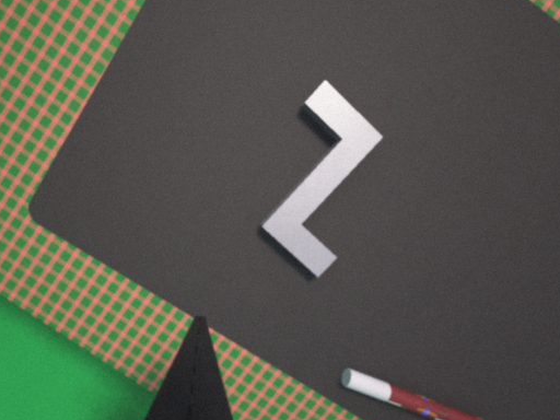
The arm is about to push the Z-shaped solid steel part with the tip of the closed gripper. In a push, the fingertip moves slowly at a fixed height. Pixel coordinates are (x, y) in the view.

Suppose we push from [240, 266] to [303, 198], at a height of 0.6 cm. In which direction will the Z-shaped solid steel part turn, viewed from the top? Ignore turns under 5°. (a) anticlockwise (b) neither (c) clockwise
b
